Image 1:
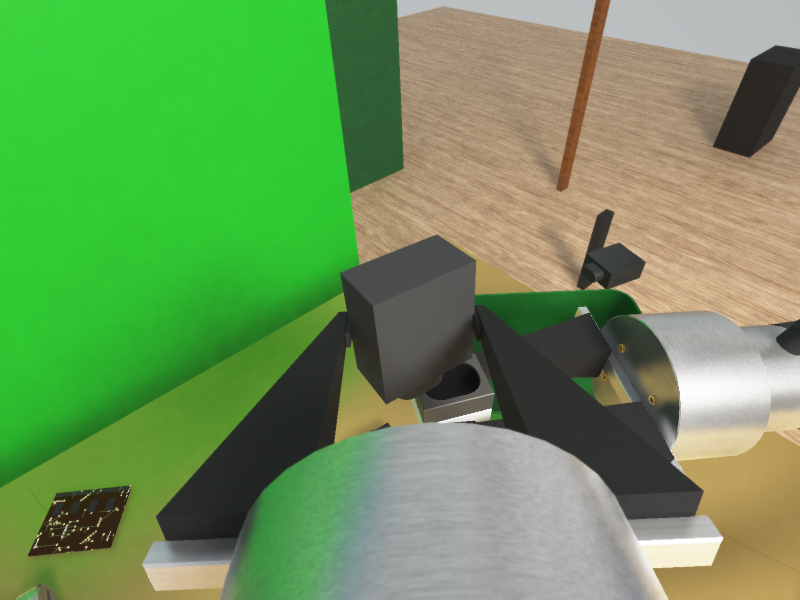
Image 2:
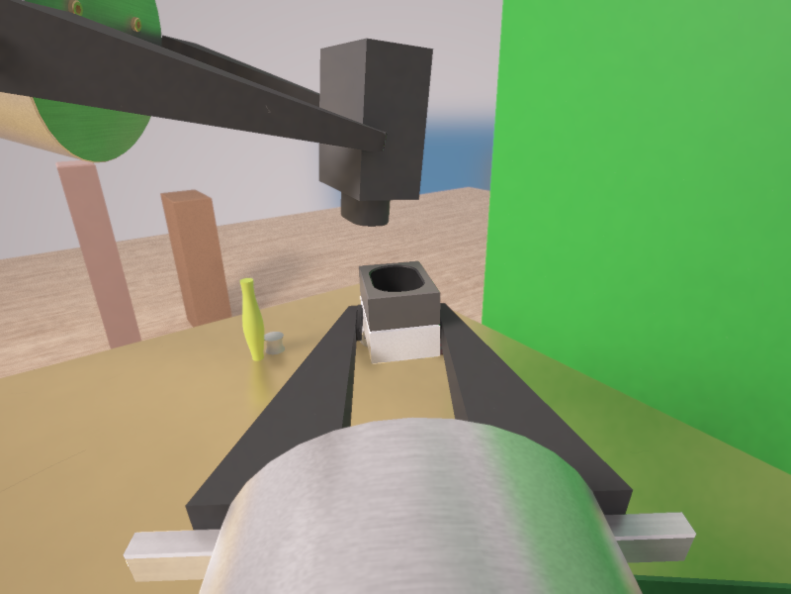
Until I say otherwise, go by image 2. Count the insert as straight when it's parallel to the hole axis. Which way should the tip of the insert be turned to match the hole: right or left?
Right
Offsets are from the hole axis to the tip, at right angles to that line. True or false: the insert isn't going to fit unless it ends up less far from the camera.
True
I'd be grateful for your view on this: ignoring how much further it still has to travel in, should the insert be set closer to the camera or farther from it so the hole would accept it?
closer
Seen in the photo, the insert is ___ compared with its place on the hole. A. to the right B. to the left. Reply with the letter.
B
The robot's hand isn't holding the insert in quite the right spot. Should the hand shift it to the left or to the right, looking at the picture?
It should shift it to the right.
